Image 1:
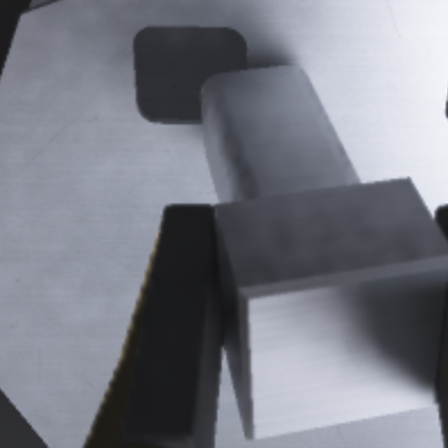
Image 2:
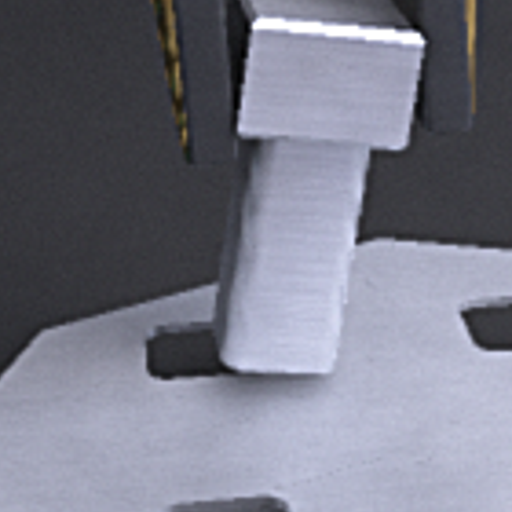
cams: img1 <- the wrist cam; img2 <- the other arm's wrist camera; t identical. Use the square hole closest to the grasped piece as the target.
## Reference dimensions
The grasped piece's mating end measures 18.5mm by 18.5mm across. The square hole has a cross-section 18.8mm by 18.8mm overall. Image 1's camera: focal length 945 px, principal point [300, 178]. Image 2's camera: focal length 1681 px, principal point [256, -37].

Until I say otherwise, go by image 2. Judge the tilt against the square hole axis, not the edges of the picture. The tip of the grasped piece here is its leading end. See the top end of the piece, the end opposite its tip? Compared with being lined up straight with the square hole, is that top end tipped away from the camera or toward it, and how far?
Away from the camera, 1.6 degrees.
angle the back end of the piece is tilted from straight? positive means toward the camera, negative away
-1.6°
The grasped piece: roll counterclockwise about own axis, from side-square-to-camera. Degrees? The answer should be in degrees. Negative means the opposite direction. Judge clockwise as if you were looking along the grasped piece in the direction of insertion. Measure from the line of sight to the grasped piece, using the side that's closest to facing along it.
12.3
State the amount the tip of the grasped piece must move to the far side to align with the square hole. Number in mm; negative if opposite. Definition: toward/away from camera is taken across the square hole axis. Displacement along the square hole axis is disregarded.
5.4
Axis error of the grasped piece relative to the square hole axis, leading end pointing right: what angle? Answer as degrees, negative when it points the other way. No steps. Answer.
-10.6
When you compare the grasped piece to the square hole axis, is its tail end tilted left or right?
right
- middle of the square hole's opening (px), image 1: [190, 77]
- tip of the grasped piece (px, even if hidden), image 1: [255, 113]
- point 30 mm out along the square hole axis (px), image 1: [180, 181]
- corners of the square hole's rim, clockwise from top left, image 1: [131, 25], [247, 27], [246, 125], [137, 123]
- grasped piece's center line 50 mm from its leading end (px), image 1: [329, 309]
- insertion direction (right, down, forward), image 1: [-0.05, -0.58, 0.81]
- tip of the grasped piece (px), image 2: [271, 350]
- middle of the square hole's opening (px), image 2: [202, 348]
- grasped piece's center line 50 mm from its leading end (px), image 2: [316, 58]
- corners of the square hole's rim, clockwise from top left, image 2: [144, 326], [254, 317], [264, 371], [147, 381]
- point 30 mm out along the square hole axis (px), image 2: [192, 179]
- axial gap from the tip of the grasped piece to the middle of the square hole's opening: 1.7 mm
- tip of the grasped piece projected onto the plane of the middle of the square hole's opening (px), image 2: [271, 360]
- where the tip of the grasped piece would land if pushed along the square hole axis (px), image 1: [254, 108]
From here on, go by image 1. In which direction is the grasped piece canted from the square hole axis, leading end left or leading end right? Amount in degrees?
left, 10.6°
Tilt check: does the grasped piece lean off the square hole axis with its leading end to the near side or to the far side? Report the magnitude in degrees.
far side, 1.4°
